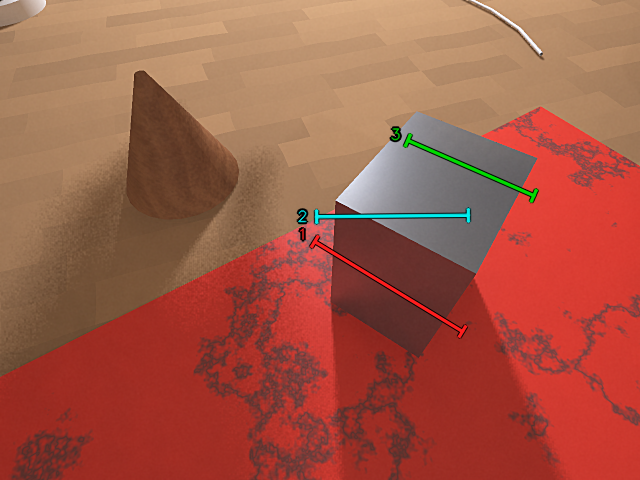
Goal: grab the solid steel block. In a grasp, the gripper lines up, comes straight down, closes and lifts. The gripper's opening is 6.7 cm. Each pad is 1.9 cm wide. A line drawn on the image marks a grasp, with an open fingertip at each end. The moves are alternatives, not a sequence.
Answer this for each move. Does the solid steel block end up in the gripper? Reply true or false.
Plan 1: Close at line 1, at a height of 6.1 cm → false
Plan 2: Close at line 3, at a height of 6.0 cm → false
